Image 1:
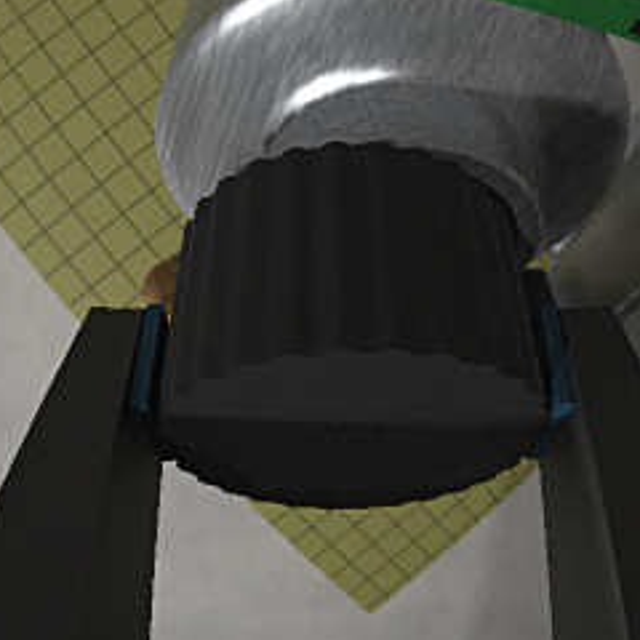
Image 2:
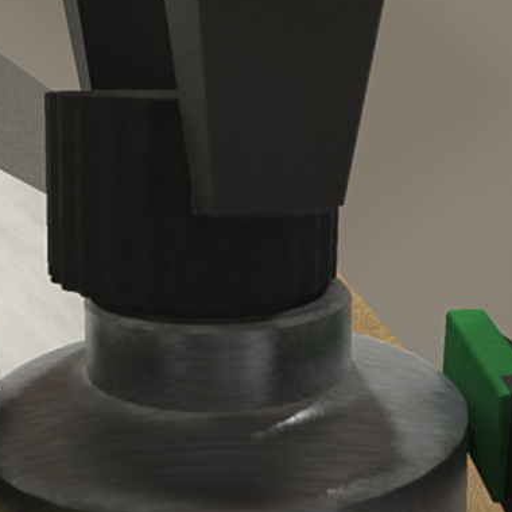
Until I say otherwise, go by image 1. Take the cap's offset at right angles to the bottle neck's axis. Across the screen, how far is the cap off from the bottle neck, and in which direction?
8 mm to the left
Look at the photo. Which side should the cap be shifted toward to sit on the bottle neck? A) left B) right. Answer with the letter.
B
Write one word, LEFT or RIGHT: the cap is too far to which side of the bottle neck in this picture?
LEFT
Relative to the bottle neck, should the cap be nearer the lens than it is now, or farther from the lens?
Nearer
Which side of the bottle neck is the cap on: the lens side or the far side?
the far side
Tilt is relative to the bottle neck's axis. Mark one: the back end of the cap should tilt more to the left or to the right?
left
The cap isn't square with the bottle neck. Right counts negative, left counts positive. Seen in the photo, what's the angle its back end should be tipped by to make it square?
1.7°
